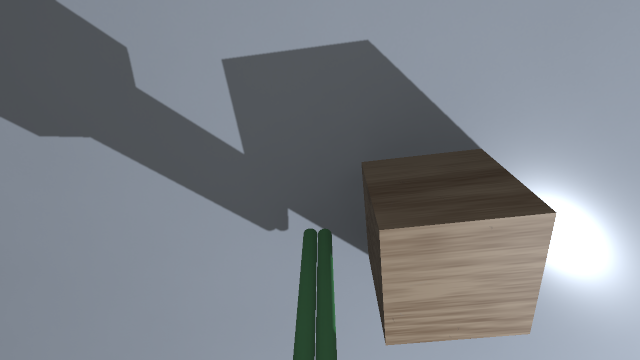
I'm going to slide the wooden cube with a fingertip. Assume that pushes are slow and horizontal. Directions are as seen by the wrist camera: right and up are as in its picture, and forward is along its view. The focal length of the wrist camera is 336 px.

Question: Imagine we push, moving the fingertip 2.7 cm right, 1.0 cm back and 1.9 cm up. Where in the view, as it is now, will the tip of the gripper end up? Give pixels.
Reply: (403, 199)

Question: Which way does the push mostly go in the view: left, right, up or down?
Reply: right

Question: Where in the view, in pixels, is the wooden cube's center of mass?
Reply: (437, 239)

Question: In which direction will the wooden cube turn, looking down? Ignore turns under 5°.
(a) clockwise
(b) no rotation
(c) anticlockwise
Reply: a
